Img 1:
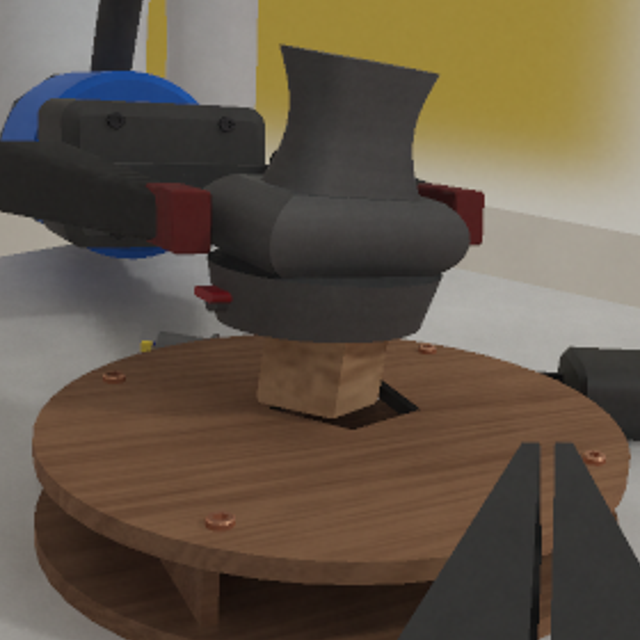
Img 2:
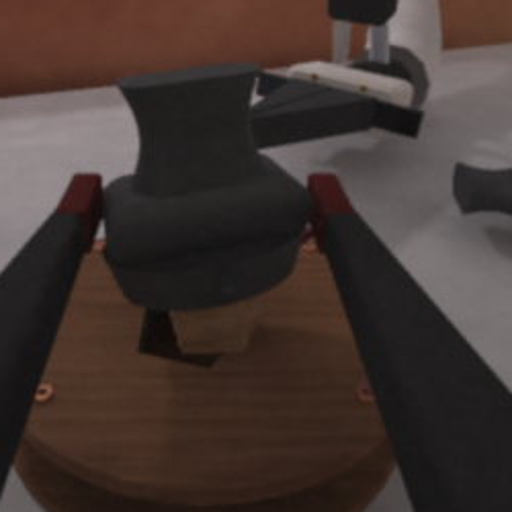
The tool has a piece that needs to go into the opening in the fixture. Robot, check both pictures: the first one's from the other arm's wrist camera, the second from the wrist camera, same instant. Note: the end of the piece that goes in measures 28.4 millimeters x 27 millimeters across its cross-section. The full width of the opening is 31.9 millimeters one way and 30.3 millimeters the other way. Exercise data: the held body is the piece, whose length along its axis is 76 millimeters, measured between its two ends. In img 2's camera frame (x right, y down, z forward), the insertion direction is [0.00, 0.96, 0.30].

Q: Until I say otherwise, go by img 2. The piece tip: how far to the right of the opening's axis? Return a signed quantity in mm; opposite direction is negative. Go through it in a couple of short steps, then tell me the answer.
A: Tip at [215, 326], opening at [190, 328]
Gap along the axis ≈ 1.4 mm
Pushed straight in, it lands at [215, 330]
Its miss has a component of 25.4 px to the right
Scale that way ≈ 3.34 px/mm
Offset = 25.4 / 3.34 = 7.6 mm
Final answer: 7.6

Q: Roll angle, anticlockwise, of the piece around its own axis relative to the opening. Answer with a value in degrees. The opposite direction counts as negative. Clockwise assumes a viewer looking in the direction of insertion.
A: 14

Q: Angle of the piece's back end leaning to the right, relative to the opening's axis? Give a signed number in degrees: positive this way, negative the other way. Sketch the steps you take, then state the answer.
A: Tip at [215, 326]
50 mm back along its center line: [198, 169]
If it were straight, that would be at [216, 168]
The difference has a component of 17.8 px to the left
At about 3.71 px/mm, that's 17.8 / 3.71 = 4.8 mm
Its back end leans asin(4.8 / 50) = 6° that way, so its tip points to the right
Final answer: -6
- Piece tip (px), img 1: [311, 396]
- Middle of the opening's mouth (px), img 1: [344, 400]
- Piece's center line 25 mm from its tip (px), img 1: [327, 290]
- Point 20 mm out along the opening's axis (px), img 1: [349, 317]
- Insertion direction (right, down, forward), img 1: [-0.11, 0.96, 0.27]
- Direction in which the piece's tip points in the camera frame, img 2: [0.10, 0.95, 0.29]
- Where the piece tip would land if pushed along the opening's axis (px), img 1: [311, 402]
